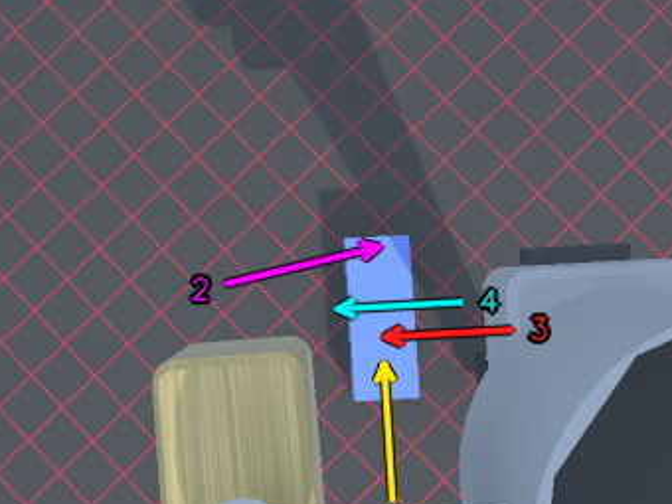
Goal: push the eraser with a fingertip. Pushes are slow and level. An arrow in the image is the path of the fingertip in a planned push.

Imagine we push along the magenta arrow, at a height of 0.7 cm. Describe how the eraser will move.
It slides, and turns clockwise by about 30° (seen from above).
